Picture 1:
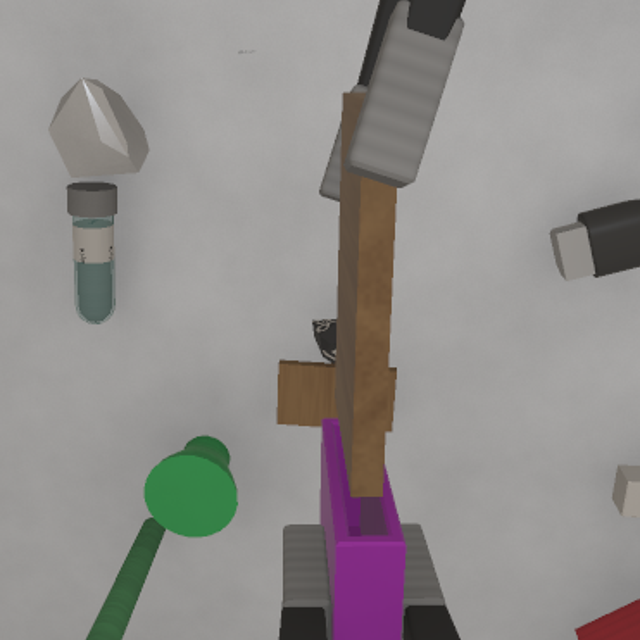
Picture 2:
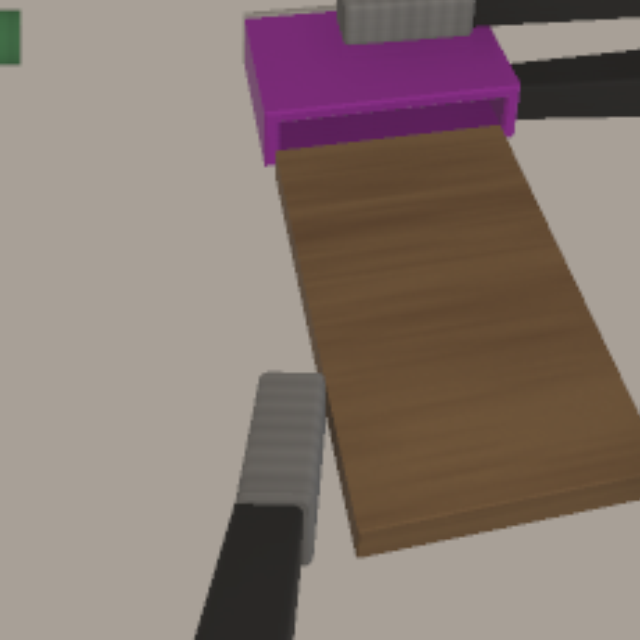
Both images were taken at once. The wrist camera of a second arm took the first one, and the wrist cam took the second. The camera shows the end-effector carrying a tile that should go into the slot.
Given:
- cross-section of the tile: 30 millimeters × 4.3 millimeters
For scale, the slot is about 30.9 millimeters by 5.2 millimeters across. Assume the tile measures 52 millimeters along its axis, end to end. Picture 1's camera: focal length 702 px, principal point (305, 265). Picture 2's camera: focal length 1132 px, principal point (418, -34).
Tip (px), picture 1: (355, 441)
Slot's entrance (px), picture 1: (357, 470)
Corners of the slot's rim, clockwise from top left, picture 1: (333, 422), (363, 422), (388, 533), (349, 534)
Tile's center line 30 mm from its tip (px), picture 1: (361, 254)
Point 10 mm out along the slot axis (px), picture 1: (359, 411)
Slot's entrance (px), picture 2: (394, 126)
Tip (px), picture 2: (389, 149)
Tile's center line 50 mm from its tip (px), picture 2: (507, 493)
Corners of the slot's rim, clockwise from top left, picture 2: (280, 124), (506, 99), (502, 129), (280, 155)
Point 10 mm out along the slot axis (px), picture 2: (412, 177)
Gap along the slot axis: 4.0 mm
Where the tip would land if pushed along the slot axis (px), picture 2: (382, 129)
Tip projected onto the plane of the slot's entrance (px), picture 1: (354, 464)
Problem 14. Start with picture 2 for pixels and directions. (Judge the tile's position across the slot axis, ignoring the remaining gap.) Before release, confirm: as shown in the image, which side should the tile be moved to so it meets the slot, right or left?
Right
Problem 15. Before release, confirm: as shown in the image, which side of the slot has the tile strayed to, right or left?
Left
